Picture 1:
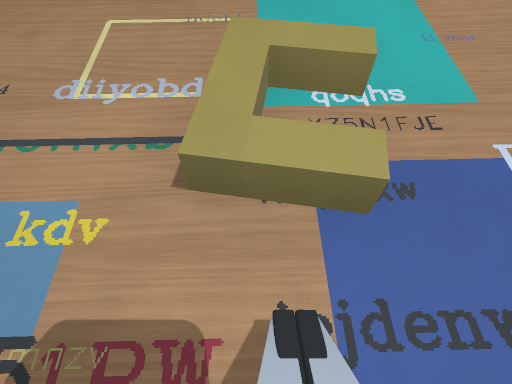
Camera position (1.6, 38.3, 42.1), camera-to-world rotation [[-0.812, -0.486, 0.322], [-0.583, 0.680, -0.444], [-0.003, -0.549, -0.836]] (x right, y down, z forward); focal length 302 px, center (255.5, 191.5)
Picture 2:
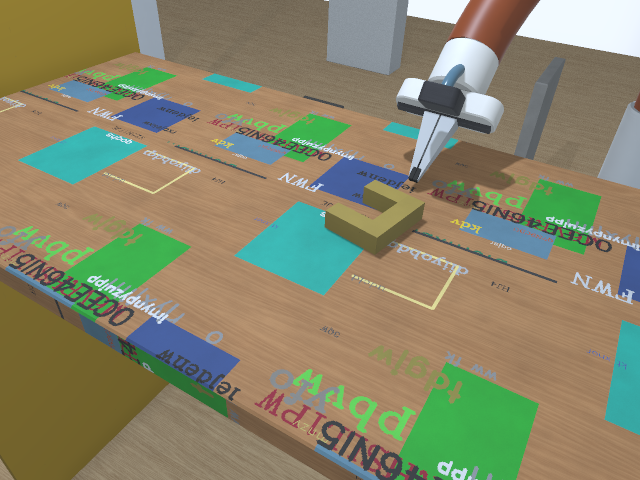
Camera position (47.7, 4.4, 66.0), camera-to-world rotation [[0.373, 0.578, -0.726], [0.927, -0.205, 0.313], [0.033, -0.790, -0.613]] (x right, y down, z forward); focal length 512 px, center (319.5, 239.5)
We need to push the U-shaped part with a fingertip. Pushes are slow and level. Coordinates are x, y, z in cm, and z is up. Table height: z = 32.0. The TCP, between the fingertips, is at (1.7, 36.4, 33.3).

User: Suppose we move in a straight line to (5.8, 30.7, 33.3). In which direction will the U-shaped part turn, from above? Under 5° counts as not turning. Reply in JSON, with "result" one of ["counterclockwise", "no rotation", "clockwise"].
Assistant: {"result": "no rotation"}
